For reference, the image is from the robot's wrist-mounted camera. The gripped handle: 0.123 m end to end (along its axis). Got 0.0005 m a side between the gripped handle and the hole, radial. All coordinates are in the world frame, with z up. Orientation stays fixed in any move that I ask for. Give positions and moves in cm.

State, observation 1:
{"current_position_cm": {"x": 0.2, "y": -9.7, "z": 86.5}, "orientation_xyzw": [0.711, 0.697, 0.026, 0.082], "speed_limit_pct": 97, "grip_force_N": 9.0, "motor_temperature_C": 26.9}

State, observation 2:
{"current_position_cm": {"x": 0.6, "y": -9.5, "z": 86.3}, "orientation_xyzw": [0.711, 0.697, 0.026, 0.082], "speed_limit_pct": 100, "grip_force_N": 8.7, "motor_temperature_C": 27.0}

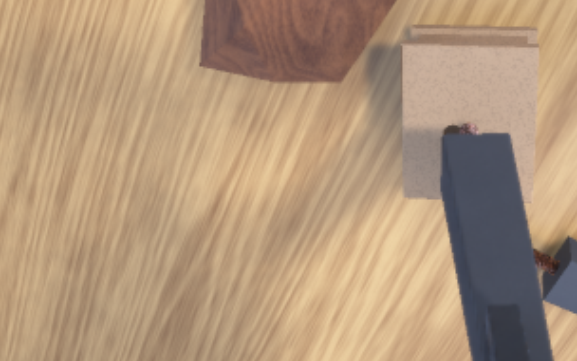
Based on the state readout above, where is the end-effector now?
{"x": 0.6, "y": -9.5, "z": 86.3}
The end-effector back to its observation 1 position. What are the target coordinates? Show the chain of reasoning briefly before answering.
Now at {"x": 0.6, "y": -9.5, "z": 86.3}
Move by {"x": -0.4, "y": -0.2, "z": 0.2}
x: 0.6 - 0.4 = 0.2
y: -9.5 - 0.2 = -9.7
z: 86.3 + 0.2 = 86.5
Answer: {"x": 0.2, "y": -9.7, "z": 86.5}
